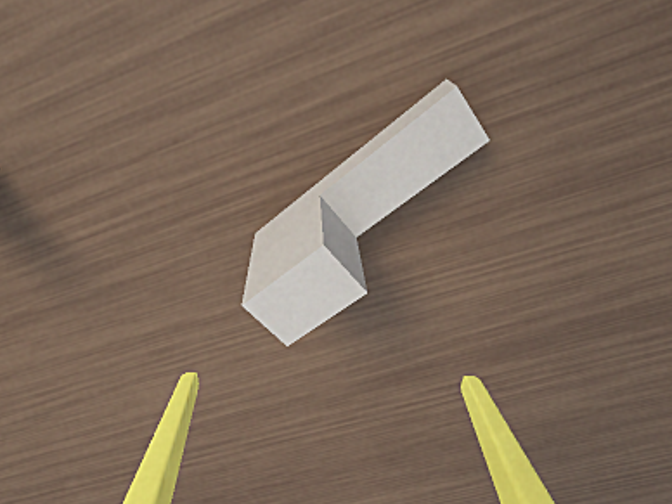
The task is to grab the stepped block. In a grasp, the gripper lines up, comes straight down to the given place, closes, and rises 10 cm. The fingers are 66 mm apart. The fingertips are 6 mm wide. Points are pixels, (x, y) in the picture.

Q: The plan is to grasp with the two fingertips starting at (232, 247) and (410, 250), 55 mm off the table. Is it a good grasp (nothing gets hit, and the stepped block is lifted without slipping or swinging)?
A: No
